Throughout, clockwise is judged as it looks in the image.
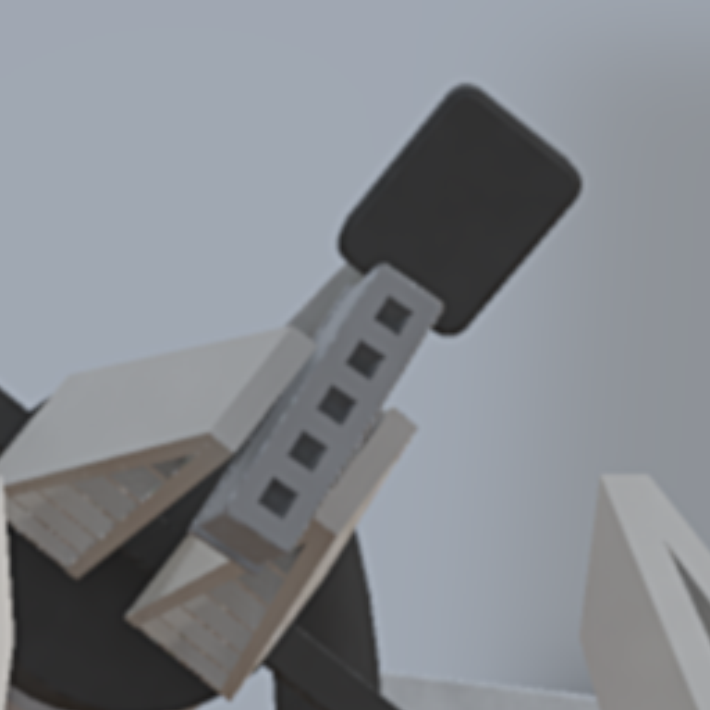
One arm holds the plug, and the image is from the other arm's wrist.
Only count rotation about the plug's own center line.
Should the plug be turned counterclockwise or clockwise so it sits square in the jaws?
clockwise

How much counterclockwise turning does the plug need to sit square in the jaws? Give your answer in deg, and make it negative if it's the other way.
-5
